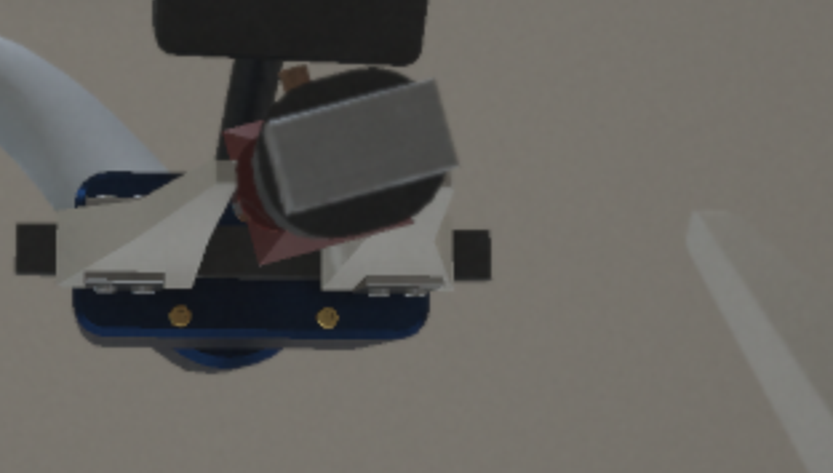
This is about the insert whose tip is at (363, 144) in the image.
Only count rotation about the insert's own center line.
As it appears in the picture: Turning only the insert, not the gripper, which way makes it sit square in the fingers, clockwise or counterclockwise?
Clockwise
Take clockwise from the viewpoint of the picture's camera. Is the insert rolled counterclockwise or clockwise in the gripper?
Counterclockwise
